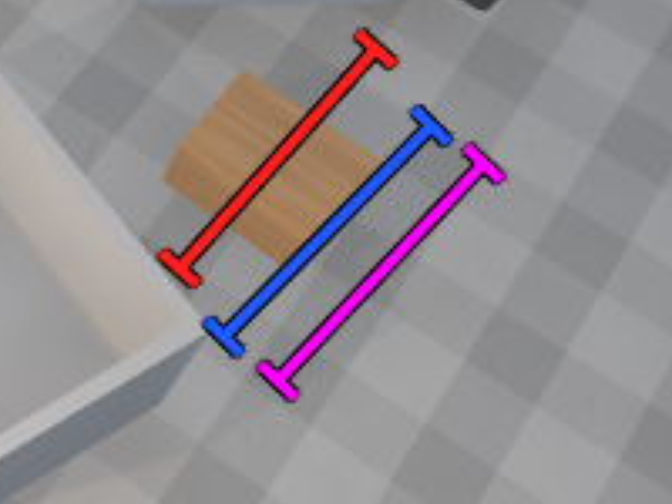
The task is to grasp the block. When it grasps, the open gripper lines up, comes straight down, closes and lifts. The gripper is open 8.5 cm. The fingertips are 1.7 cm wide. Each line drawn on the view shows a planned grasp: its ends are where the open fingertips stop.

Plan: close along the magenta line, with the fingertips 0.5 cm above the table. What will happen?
The fingers miss it, and close on air.
